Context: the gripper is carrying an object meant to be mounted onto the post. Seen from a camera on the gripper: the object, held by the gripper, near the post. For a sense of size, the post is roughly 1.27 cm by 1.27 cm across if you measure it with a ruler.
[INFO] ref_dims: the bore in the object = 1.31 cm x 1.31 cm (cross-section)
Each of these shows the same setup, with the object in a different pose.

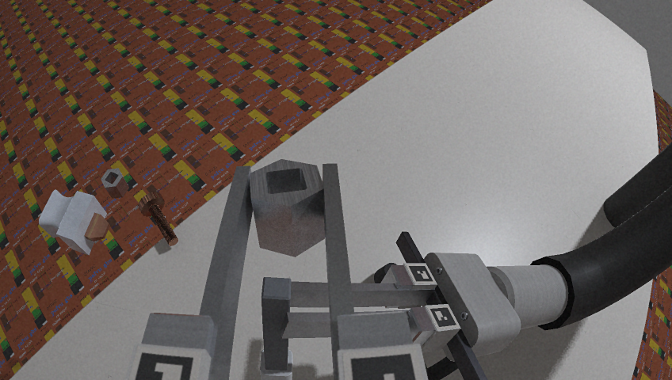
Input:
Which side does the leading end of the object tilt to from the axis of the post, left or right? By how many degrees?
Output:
Right, 6.5°

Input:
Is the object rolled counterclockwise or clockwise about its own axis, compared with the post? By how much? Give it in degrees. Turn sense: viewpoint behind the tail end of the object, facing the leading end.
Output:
Counterclockwise, 9.5°

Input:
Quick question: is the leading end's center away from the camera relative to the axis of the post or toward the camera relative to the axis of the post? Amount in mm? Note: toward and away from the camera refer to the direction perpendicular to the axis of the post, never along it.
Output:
Away, 1 mm

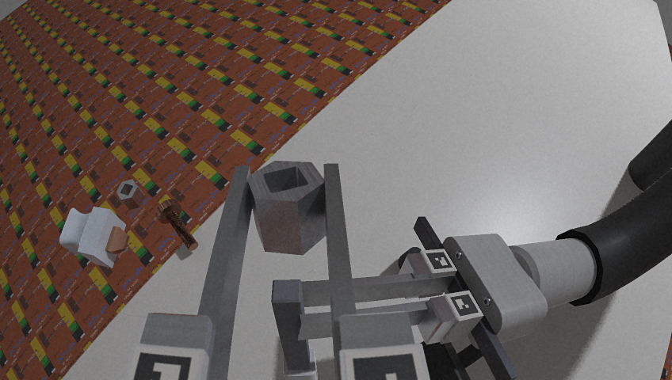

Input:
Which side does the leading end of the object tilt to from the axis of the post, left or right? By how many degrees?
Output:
Right, 0.7°

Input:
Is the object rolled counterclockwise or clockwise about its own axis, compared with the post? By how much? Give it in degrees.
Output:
Counterclockwise, 19.1°

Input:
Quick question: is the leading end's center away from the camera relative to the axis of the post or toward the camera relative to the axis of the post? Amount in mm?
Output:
Away, 3 mm

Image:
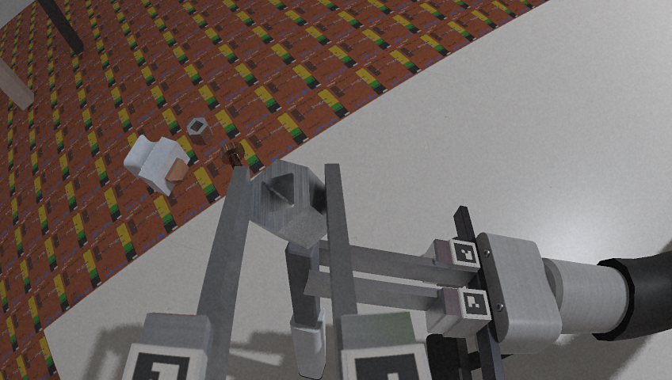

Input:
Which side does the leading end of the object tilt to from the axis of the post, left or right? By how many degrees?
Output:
Right, 24.7°

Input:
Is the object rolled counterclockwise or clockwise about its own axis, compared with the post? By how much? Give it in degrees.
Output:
Counterclockwise, 13.8°

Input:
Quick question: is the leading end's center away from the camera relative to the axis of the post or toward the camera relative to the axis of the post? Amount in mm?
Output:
Toward, 4 mm

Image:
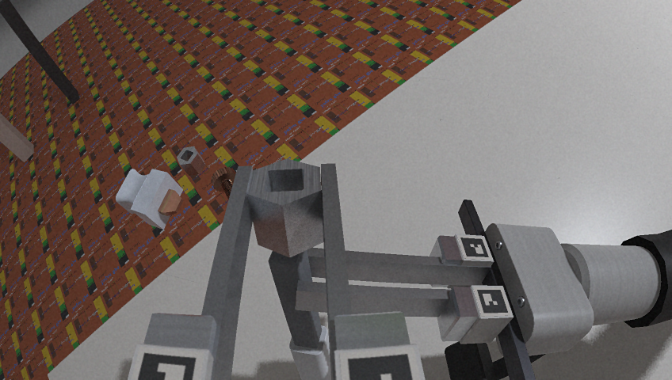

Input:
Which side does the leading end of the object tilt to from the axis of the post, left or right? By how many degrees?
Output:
Left, 3.1°

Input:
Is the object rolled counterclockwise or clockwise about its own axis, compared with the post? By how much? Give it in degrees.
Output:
Counterclockwise, 14.2°

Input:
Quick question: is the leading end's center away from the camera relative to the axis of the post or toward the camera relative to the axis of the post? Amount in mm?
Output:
0 mm

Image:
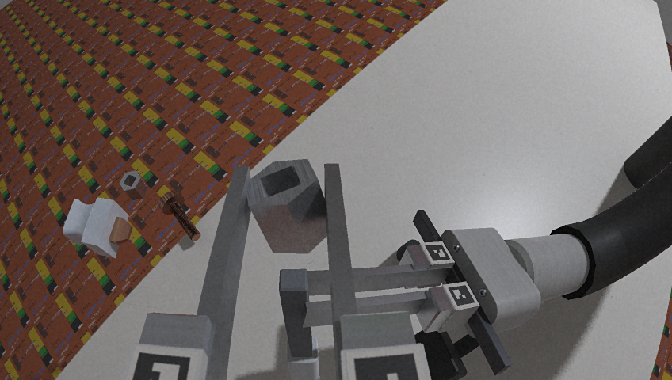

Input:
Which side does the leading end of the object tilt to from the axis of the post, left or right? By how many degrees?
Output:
Right, 14.2°

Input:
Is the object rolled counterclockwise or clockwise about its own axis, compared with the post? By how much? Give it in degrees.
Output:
Counterclockwise, 14.2°

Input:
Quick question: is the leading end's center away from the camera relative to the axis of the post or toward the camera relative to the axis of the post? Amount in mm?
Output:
Toward, 3 mm

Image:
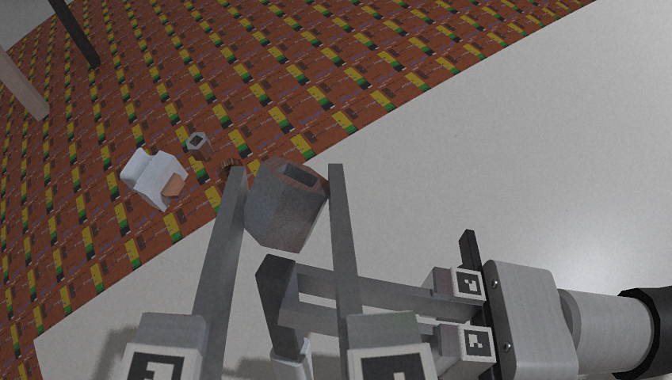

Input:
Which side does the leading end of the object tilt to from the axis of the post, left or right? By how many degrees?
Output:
Left, 27.0°

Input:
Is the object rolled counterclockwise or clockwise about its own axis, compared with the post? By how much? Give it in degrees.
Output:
Counterclockwise, 1.3°

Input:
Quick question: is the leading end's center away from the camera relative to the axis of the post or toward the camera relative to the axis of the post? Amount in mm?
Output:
Away, 4 mm

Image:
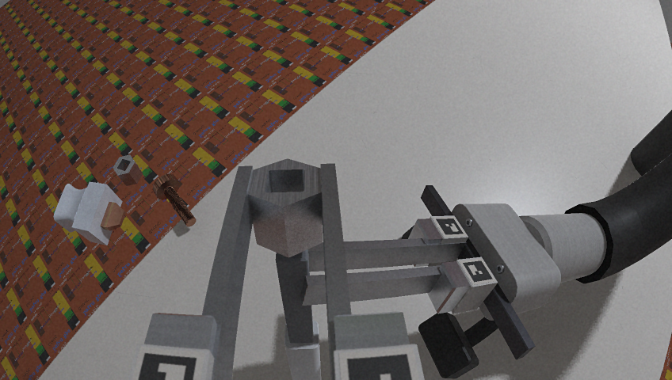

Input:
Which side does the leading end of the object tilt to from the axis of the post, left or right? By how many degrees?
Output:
0.0°

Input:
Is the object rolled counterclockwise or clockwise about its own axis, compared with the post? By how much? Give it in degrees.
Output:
0.0°

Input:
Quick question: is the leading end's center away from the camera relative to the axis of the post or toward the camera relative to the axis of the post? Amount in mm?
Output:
0 mm

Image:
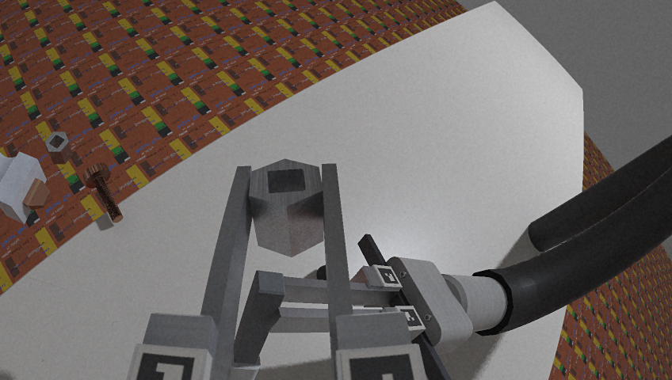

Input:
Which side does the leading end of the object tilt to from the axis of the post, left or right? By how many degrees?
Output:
Right, 18.9°

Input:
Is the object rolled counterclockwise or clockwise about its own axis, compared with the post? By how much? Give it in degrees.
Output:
Clockwise, 3.3°

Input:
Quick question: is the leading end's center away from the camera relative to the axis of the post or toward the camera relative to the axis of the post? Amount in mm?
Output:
0 mm
